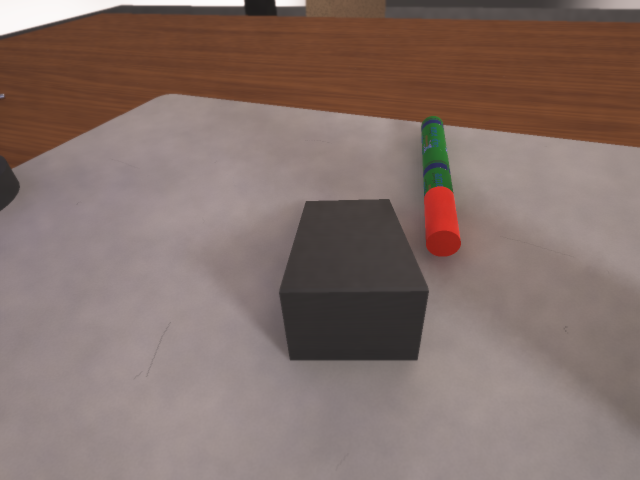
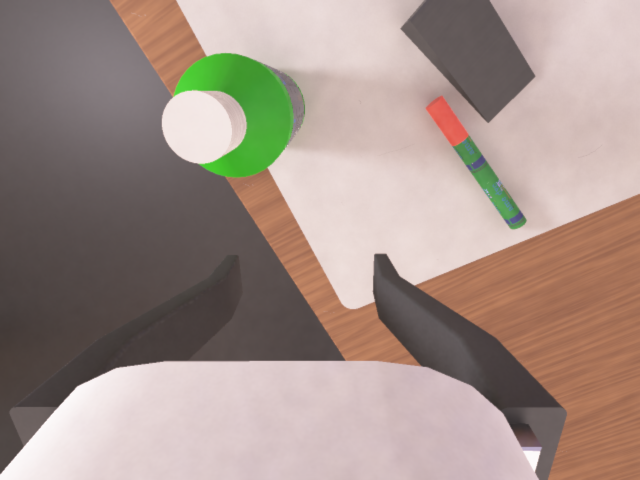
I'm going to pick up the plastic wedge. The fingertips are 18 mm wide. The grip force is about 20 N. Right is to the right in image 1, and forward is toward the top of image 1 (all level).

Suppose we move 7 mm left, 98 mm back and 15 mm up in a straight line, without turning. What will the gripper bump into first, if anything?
Nothing
